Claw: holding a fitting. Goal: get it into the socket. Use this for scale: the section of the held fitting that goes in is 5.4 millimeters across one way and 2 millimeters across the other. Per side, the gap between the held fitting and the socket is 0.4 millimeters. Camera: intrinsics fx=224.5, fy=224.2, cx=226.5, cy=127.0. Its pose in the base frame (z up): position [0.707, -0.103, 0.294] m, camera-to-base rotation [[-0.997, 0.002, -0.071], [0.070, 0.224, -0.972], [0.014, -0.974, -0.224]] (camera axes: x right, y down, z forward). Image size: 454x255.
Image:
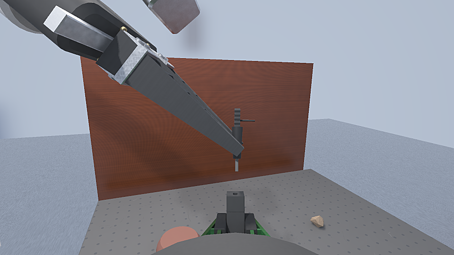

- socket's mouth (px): (235, 193)
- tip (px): (236, 171)
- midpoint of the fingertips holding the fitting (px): (240, 149)
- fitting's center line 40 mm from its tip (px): (237, 111)
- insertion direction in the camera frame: [0.01, 1.00, -0.06]
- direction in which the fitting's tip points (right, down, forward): [-0.02, 0.99, -0.13]
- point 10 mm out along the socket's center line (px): (235, 177)
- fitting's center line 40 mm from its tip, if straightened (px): (236, 110)
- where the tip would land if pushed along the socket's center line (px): (237, 193)
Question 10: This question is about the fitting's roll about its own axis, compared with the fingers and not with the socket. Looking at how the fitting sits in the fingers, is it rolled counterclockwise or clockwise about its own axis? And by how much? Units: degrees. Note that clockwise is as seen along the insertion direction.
Hard to tell from this view: somewhere between 8° clockwise and 48° counterclockwise. I'd look again from closer, or from another side.
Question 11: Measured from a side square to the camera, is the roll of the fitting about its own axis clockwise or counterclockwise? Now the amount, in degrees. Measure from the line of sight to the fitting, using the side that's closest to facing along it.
Hard to tell from this view: probably between 17° clockwise and 39° counterclockwise. A closer look or another angle would help.
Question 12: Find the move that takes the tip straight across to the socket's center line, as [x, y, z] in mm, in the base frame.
[1.3, 1.7, 0.5]
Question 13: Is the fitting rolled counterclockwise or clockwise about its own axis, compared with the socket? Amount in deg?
Can't tell exactly from this view: somewhere between 26° clockwise and 30° counterclockwise. I'd look again from closer, or from another side.
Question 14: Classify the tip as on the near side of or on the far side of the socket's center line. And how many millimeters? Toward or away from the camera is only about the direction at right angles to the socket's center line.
Hard to tell from this view: probably between 4.0 mm to the near side and 8.0 mm to the far side. A closer look or another angle would help.
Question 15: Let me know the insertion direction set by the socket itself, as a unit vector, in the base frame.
[0.00, 0.28, -0.96]
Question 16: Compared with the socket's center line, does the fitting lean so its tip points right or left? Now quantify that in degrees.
left, 1°
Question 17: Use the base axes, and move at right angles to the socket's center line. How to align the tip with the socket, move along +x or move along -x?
+x
